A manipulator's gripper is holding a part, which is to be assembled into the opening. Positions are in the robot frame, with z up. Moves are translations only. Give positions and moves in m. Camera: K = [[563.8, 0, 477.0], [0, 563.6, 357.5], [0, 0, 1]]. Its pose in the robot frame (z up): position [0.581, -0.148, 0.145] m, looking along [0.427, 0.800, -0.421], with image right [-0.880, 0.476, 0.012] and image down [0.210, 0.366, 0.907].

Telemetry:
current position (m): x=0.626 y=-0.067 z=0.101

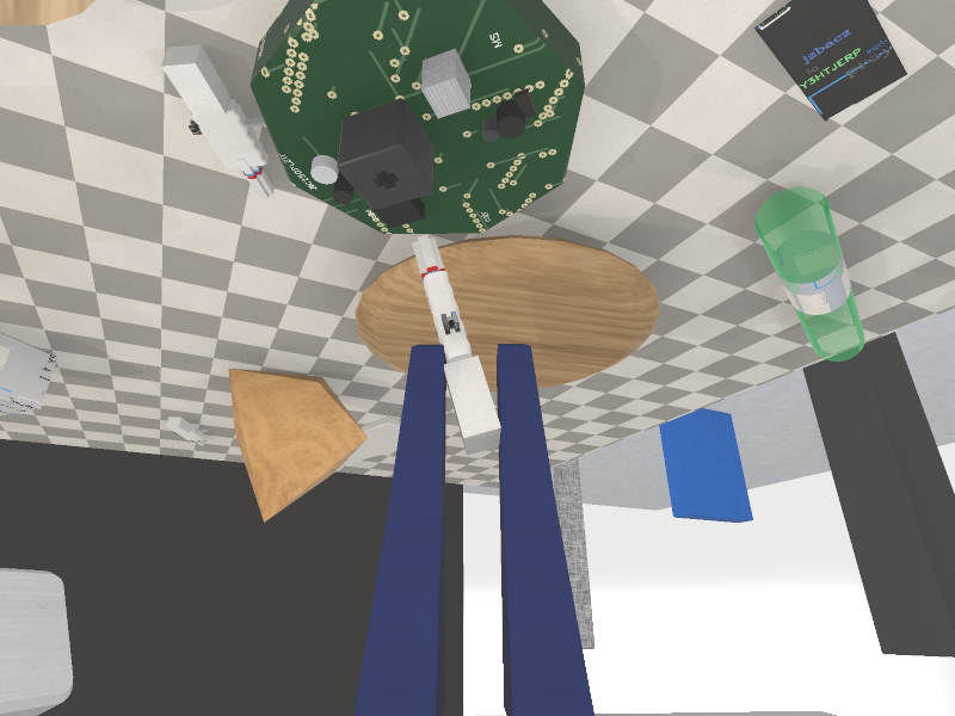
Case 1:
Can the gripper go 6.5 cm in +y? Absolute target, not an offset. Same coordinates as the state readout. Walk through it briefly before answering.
Now at x=0.626 y=-0.067 z=0.101
Move by x=0.000 y=0.065 z=0.000
x: 0.626 + 0.000 = 0.626
y: -0.067 + 0.065 = -0.002
z: 0.101 + 0.000 = 0.101
So: x=0.626 y=-0.002 z=0.101
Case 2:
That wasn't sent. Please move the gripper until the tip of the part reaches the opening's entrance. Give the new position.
x=0.635 y=-0.069 z=0.082
